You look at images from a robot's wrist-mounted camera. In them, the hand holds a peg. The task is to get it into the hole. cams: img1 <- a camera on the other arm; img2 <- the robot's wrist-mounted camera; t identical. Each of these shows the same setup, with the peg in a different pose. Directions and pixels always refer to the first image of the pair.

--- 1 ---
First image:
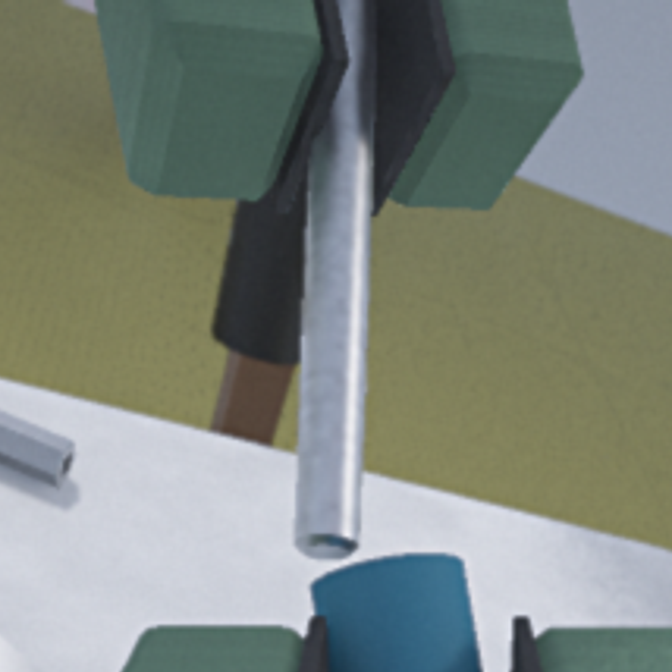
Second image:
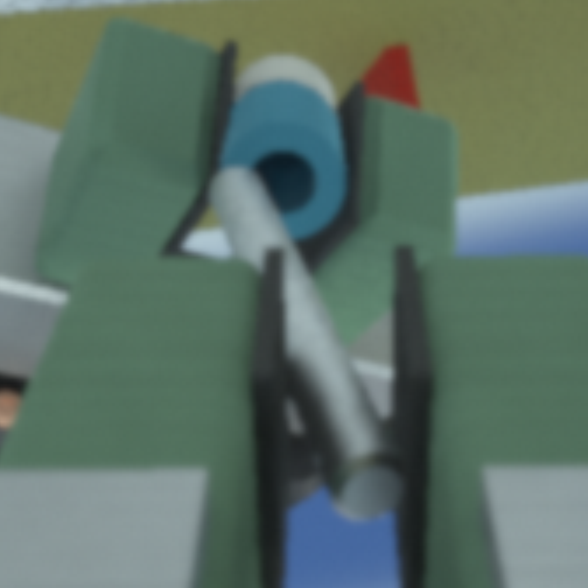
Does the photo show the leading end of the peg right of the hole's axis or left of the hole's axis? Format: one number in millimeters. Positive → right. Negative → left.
-4
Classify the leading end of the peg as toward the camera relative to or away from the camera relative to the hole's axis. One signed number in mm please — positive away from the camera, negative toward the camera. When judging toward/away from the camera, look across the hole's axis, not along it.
-1
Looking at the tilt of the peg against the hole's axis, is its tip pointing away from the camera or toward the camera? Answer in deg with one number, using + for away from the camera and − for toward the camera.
-3.2
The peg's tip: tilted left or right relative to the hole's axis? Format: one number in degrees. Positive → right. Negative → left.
-11.2
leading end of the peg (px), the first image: [326, 553]

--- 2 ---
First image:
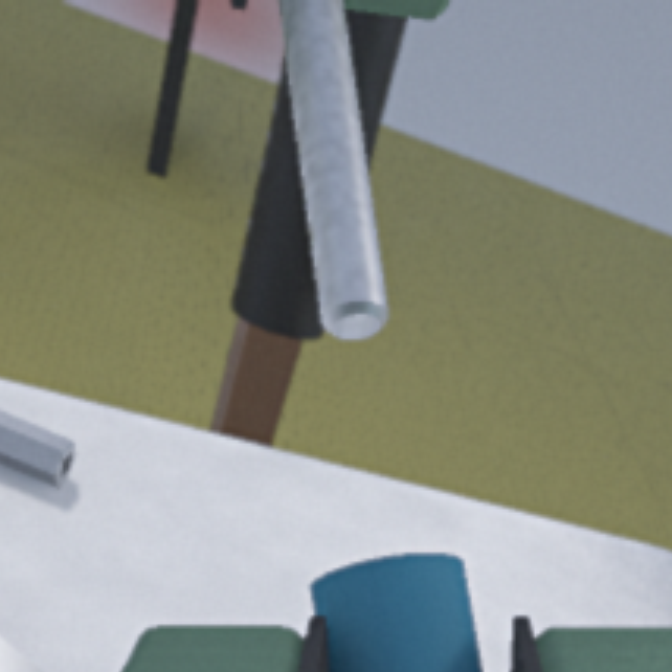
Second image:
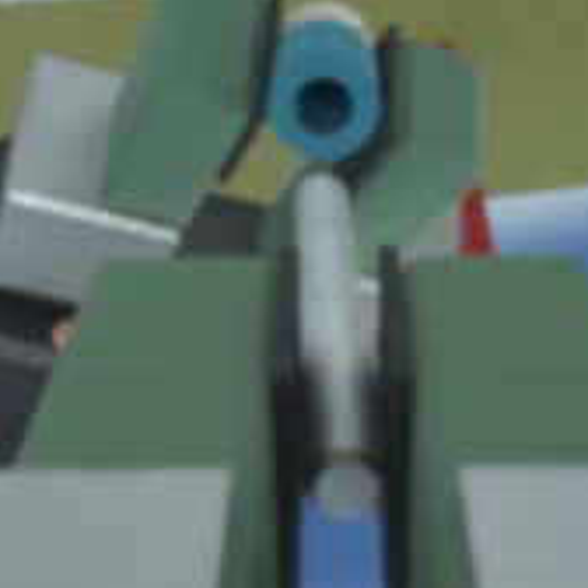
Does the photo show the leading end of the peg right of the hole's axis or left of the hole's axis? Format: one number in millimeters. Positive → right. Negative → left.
1
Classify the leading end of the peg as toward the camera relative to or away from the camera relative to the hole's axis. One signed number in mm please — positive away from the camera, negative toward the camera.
-3
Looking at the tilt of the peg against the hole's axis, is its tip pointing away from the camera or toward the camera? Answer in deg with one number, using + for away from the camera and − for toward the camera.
-1.7
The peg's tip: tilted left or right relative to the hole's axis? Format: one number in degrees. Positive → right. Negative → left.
-1.6
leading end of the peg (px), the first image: [356, 327]

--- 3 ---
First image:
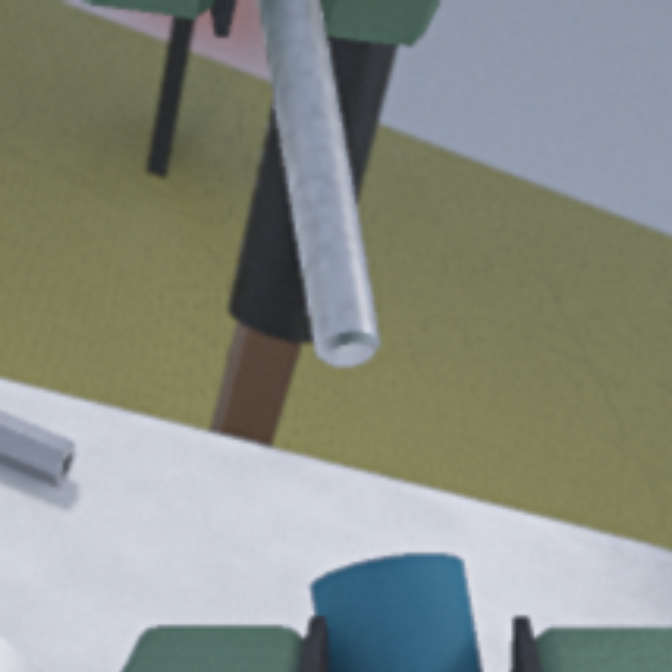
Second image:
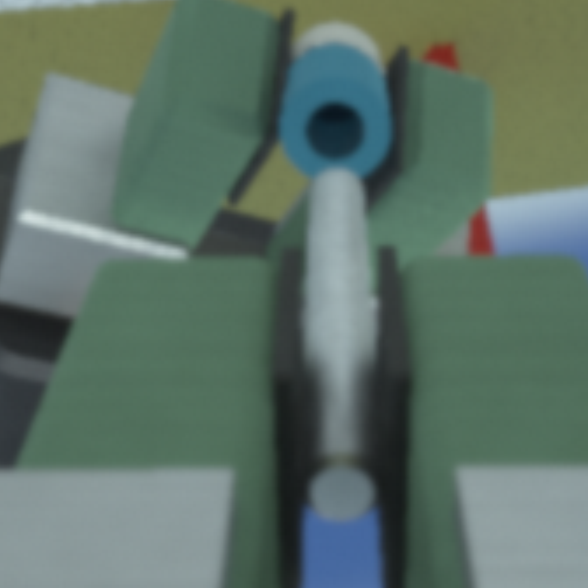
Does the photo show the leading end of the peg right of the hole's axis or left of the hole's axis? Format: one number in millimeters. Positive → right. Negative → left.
0
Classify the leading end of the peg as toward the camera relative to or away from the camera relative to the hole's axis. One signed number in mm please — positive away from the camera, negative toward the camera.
0
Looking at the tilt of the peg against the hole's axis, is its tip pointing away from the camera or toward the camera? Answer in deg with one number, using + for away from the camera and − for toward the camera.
0.0
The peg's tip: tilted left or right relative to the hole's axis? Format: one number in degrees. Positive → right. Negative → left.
0.0
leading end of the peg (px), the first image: [349, 355]

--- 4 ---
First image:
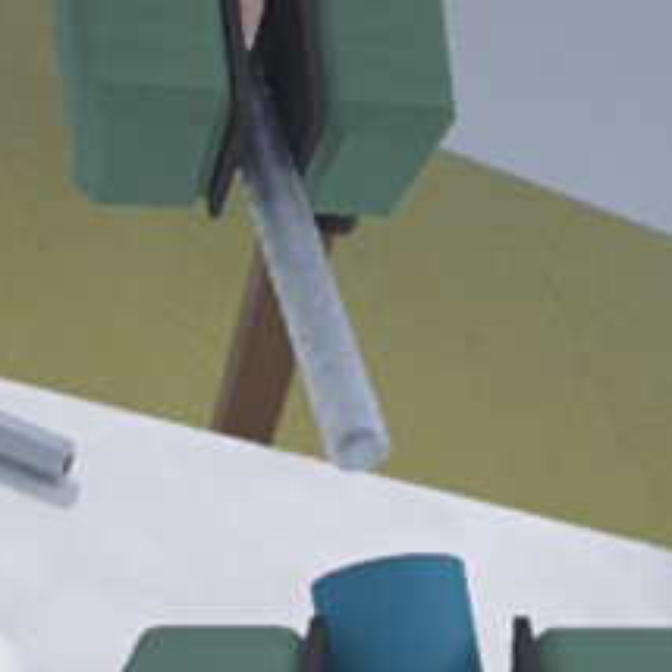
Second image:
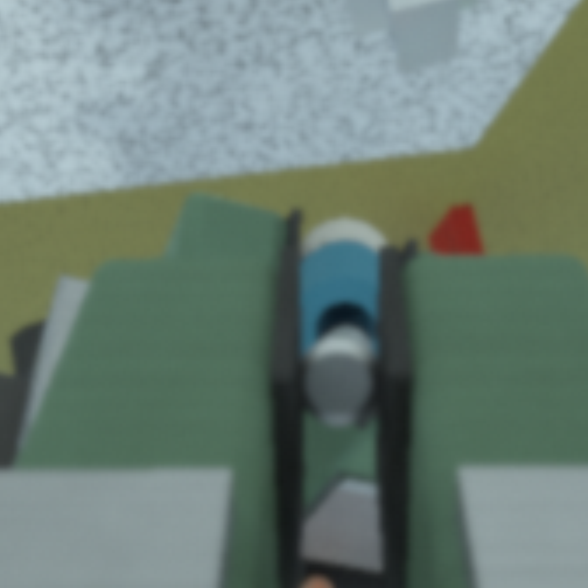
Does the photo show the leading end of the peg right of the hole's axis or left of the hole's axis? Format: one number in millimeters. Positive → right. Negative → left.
0
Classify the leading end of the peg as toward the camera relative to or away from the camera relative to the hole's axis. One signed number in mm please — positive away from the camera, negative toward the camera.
1
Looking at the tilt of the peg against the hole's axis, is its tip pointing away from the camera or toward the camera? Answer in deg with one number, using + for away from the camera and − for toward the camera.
-18.2
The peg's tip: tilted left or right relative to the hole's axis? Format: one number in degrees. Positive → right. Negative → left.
7.1
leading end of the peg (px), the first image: [361, 457]

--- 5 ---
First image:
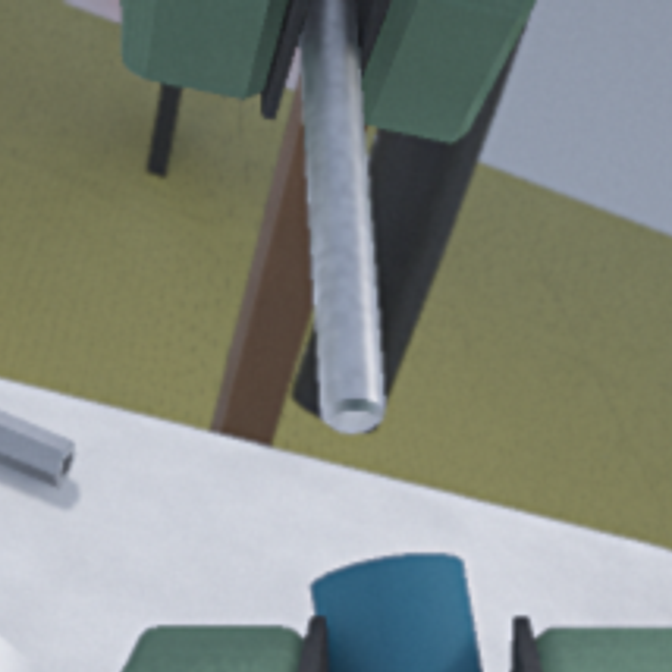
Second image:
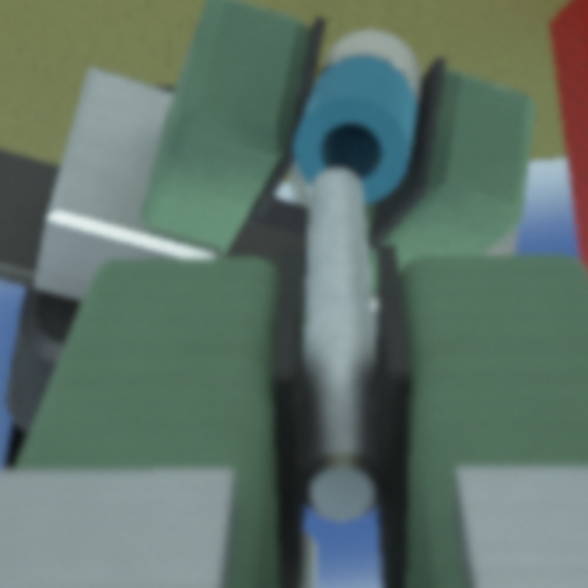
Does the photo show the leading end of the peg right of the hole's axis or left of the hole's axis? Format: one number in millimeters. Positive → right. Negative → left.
-1
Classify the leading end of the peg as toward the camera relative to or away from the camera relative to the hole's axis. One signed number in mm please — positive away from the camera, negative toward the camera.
1
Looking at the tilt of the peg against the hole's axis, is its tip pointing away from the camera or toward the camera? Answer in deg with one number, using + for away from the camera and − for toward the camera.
-5.0
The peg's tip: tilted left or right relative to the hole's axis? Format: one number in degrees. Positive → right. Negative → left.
-5.4
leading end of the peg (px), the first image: [353, 421]
